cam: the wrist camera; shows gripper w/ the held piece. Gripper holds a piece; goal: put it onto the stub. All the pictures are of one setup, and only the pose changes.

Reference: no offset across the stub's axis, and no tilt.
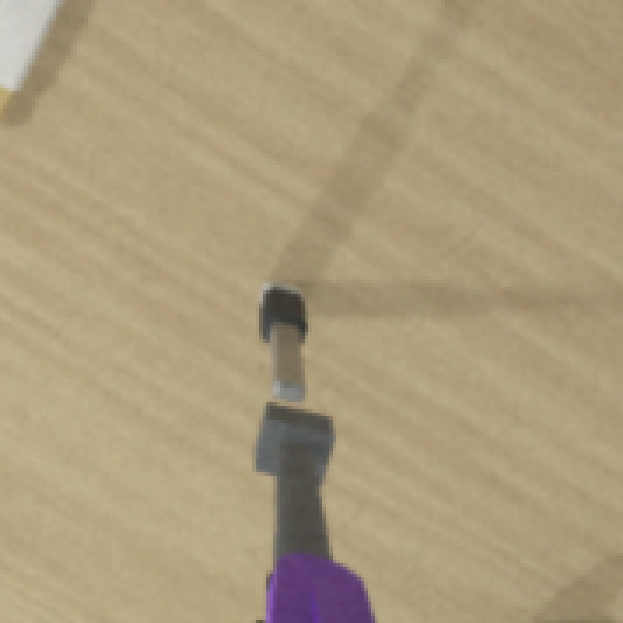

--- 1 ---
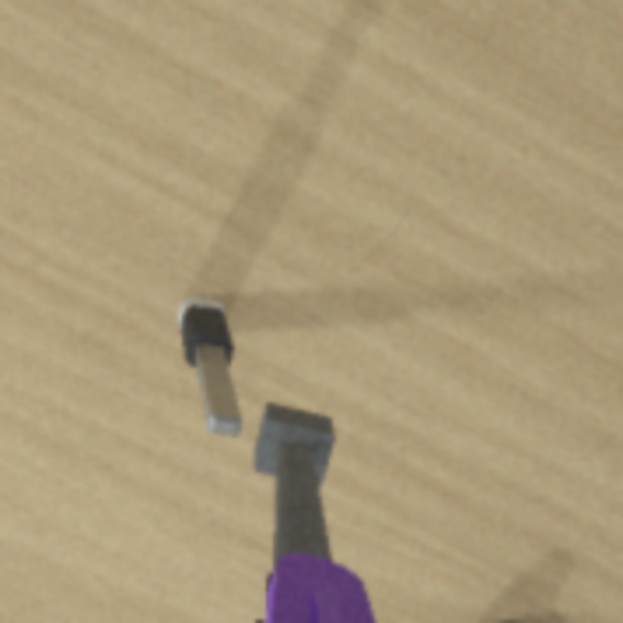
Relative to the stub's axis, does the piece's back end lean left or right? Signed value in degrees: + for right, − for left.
-5.3

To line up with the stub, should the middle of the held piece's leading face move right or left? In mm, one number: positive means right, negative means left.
-12.2

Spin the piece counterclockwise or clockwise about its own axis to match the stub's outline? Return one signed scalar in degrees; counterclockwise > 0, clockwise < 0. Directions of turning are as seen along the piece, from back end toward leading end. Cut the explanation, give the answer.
3.0

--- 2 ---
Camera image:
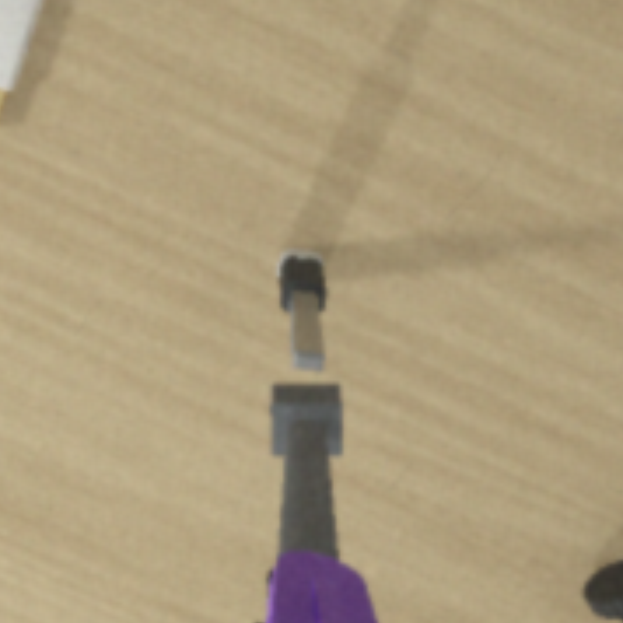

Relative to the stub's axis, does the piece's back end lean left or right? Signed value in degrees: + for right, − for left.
-1.3

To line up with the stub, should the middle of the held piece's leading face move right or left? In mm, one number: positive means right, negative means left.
1.1

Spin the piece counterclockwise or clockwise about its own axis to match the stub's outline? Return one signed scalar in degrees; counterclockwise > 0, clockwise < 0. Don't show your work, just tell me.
-8.3
